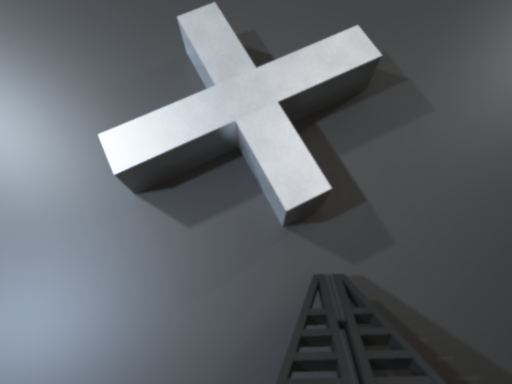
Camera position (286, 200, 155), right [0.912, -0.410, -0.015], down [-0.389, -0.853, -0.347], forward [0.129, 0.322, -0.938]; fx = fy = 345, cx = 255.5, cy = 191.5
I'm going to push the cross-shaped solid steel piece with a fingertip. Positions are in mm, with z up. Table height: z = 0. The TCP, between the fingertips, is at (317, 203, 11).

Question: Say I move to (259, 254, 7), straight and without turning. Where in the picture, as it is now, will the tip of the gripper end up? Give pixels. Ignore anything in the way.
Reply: (155, 229)

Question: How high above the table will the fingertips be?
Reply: 7 mm

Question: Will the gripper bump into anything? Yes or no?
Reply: No
